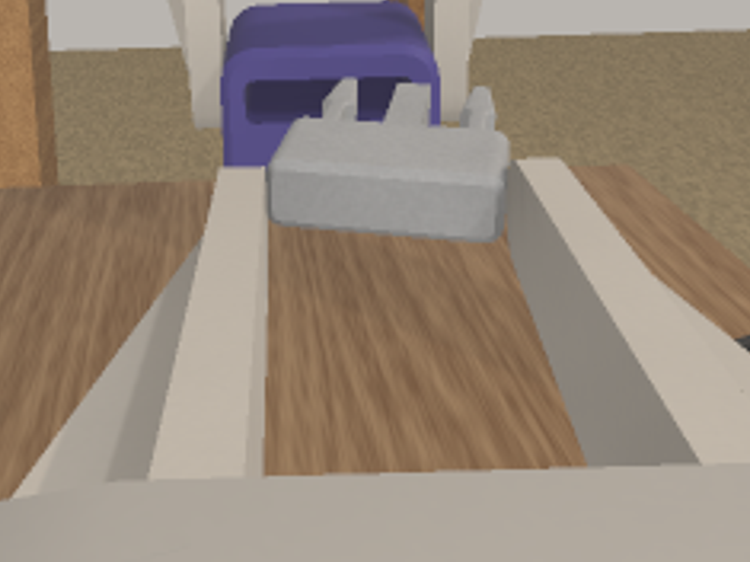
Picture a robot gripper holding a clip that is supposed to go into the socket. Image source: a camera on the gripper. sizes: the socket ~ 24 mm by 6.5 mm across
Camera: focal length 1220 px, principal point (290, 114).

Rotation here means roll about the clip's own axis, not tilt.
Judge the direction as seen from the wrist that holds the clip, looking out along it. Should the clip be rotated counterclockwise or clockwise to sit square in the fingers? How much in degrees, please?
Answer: counterclockwise, 2°
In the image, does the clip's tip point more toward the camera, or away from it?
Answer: away
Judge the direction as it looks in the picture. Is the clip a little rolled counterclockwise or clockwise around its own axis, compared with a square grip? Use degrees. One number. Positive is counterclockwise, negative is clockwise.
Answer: -2
